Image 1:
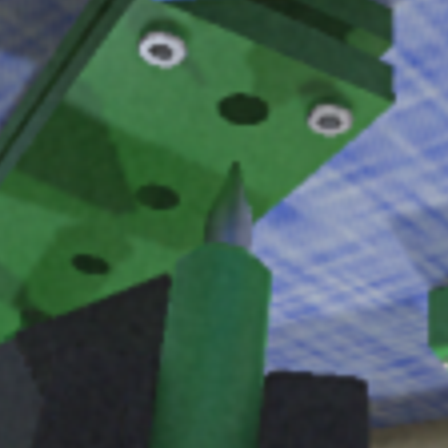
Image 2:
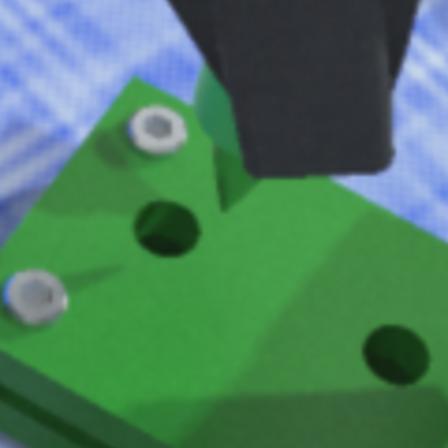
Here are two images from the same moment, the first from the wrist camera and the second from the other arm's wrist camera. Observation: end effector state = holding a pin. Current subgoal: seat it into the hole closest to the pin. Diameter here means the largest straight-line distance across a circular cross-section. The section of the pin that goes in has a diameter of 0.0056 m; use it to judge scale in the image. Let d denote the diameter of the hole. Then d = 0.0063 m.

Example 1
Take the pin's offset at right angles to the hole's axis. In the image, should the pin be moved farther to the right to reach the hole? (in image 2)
No
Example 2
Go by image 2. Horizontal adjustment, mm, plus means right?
-4.5 mm
